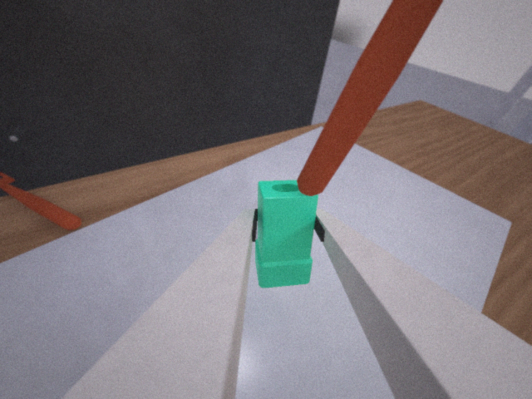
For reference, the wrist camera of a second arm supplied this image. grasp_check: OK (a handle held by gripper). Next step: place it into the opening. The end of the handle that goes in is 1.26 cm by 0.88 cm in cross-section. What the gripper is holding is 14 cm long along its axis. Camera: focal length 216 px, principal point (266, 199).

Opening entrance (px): (286, 187)
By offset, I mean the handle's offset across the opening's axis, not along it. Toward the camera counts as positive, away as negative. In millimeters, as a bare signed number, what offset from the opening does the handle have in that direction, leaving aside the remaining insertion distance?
6.4
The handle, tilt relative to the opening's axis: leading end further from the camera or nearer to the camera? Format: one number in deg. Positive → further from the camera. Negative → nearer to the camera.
19
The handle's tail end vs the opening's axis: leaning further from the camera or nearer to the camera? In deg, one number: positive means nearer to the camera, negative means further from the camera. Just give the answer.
19
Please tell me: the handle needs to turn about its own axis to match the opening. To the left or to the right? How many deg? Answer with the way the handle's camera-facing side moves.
14° right
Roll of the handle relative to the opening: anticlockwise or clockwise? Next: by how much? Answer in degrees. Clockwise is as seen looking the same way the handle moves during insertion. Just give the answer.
14° clockwise
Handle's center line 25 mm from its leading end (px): (333, 145)
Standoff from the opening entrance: 1.6 mm
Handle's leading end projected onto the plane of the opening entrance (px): (306, 194)
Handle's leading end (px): (306, 191)
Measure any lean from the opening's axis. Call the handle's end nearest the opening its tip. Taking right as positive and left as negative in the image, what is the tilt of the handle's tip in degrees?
-18°
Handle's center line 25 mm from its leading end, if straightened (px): (312, 134)
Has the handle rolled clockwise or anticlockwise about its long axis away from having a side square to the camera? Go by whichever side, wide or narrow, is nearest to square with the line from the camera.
Anticlockwise
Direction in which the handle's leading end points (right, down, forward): [-0.27, 0.66, 0.70]
